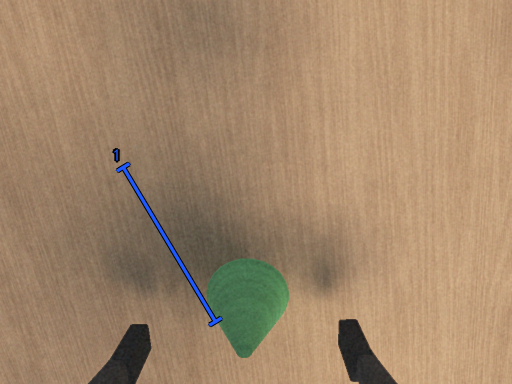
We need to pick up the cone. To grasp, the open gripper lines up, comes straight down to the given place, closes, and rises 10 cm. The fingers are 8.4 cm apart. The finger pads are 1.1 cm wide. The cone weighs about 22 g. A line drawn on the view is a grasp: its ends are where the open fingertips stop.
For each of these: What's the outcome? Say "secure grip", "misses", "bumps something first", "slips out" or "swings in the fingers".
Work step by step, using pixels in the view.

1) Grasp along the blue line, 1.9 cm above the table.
Open fingertips: (123, 167) and (215, 321)
Way in: a finger hits the cone at (229, 342).
Answer: bumps something first
